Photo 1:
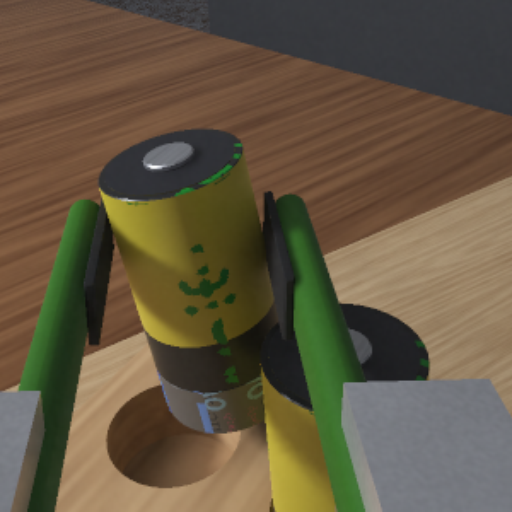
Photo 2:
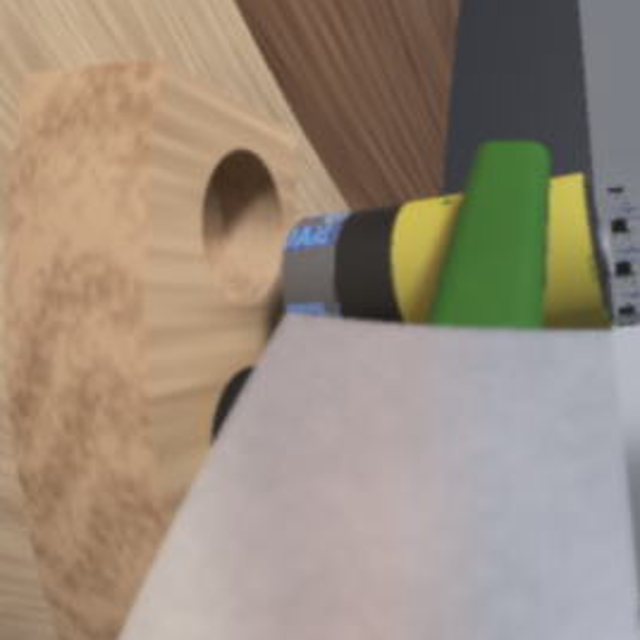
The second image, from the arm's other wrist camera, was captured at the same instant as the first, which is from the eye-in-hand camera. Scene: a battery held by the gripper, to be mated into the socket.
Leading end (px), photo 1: (230, 382)
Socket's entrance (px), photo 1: (173, 430)
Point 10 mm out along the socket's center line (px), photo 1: (167, 391)
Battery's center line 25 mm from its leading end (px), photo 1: (201, 278)
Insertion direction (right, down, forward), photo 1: [0.11, 0.93, 0.35]
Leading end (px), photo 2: (320, 288)
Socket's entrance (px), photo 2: (246, 227)
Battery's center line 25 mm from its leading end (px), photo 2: (450, 274)
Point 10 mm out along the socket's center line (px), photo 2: (295, 227)
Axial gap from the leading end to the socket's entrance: 11 mm
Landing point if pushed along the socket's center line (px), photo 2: (266, 286)
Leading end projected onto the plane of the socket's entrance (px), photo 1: (234, 426)
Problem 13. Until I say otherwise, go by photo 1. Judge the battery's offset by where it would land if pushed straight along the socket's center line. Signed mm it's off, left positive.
-13 mm
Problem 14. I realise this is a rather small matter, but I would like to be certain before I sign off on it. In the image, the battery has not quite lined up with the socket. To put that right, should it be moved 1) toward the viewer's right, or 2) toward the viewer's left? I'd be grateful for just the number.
2
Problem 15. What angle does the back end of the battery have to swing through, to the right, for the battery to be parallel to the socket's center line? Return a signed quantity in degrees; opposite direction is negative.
+7
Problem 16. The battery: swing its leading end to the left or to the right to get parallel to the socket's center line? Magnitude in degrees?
7° left
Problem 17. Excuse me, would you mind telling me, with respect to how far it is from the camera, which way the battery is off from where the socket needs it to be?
Too near the camera
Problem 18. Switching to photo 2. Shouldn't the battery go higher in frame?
Yes
